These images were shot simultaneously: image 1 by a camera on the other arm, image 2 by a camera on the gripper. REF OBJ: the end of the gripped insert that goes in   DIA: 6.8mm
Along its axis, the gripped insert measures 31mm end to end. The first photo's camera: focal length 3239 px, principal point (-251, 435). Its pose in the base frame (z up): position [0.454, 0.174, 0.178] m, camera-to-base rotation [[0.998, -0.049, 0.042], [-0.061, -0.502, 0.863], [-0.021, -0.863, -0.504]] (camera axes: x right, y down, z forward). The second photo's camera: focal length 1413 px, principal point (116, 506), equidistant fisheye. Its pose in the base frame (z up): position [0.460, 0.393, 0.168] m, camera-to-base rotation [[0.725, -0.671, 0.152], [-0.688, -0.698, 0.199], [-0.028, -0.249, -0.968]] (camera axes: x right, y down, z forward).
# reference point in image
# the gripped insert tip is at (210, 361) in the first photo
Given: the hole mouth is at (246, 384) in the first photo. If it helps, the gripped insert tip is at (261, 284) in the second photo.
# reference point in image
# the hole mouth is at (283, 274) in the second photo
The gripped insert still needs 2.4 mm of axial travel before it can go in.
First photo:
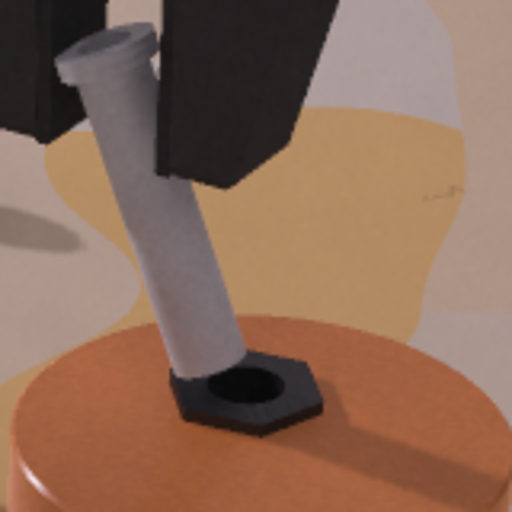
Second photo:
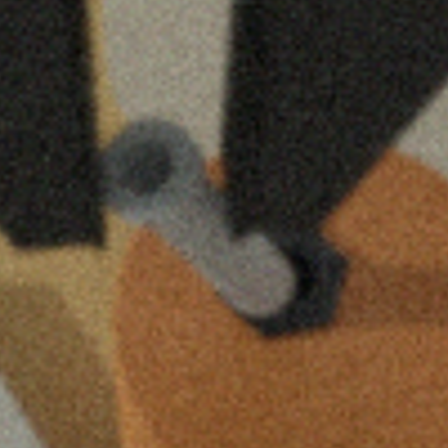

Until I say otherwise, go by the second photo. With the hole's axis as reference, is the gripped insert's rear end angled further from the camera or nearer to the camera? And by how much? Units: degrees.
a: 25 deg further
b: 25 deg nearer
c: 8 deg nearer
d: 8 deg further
c

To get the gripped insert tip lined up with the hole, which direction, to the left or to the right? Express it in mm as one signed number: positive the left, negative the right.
-2.0

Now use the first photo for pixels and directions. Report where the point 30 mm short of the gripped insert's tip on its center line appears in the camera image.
(107, 53)

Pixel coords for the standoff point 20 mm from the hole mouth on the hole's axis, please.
(258, 185)

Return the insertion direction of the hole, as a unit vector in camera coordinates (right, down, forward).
[0.02, 0.86, 0.50]

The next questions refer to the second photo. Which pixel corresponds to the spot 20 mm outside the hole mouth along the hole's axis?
(301, 186)

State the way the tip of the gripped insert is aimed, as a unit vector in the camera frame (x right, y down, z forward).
[0.40, 0.17, 0.90]

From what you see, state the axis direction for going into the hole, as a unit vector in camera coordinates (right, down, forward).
[0.03, 0.25, 0.97]

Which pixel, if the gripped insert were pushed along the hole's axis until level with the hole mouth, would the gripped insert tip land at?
(259, 293)

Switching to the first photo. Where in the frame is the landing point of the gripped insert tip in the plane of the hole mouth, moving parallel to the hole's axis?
(209, 385)
